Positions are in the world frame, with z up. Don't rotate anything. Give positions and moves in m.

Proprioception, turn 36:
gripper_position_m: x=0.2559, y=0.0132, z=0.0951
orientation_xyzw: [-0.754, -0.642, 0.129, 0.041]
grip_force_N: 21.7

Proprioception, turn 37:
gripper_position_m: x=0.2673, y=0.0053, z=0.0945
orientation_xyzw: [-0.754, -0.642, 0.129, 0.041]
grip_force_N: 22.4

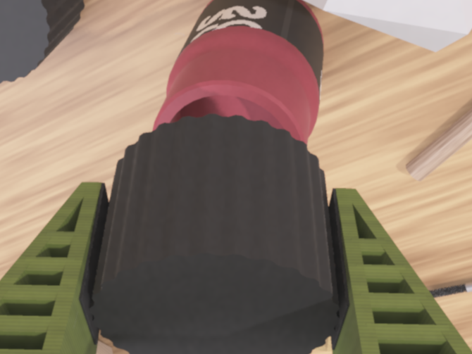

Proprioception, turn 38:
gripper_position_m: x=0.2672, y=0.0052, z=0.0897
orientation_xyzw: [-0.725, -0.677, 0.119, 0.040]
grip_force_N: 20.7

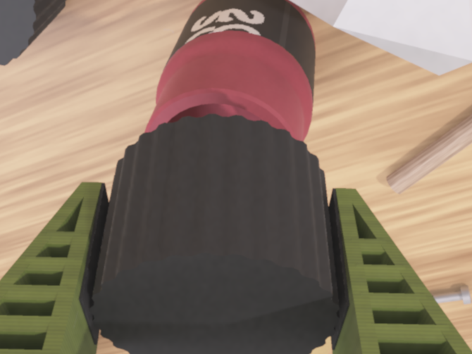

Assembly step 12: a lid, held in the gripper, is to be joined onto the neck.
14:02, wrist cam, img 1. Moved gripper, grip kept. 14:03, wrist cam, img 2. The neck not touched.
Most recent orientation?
[-0.725, -0.677, 0.119, 0.040]
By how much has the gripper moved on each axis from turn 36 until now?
x=0.0113, y=-0.0080, z=-0.0054
